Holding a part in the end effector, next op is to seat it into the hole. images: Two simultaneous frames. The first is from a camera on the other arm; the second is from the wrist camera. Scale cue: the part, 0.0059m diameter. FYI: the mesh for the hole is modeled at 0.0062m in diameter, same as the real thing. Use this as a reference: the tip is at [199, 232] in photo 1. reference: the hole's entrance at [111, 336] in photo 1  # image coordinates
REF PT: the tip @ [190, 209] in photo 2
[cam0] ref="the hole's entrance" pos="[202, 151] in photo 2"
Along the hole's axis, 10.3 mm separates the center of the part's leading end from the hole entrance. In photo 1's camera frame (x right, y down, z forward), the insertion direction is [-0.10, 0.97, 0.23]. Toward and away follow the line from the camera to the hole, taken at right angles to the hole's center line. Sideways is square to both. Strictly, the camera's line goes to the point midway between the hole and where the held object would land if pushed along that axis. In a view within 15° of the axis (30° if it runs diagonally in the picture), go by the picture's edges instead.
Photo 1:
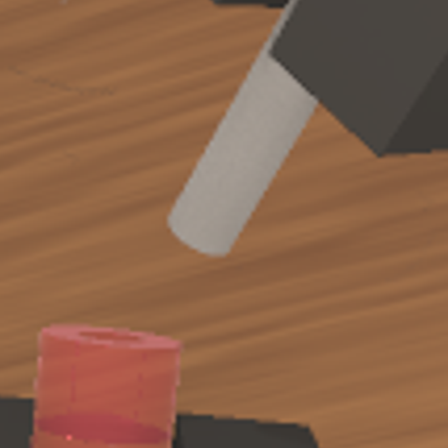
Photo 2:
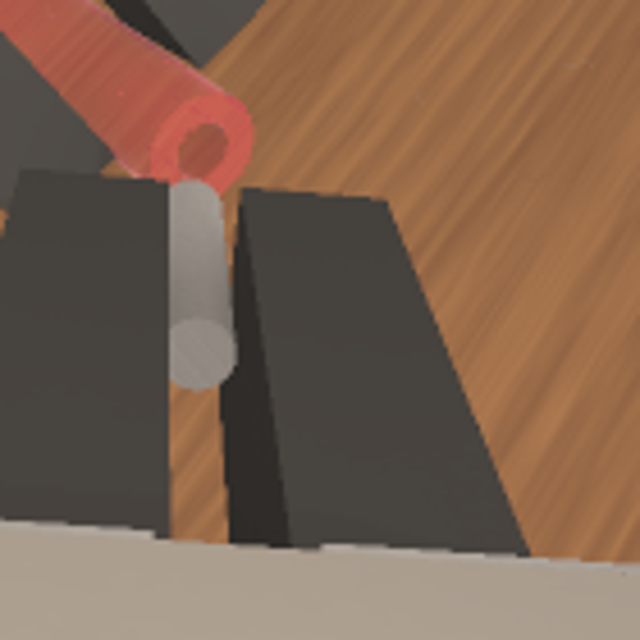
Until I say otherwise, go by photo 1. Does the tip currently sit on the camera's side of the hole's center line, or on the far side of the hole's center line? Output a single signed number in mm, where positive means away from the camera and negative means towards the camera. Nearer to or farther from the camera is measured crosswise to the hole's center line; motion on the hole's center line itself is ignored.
-4.7

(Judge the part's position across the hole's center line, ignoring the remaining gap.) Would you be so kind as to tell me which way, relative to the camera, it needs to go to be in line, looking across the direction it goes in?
Away from the camera

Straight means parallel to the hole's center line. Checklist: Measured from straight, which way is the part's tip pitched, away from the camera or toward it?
The tip is pitched 27° away from the camera.

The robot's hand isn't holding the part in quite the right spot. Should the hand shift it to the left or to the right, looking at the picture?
It should shift it to the left.

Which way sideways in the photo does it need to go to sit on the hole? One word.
left

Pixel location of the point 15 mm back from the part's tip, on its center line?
[284, 85]

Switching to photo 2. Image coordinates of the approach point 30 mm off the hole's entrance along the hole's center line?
[385, 285]

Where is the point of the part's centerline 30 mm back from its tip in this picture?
[196, 334]

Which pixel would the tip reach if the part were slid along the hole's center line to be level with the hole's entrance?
[135, 166]

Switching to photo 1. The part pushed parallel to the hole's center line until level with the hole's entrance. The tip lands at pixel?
[185, 351]
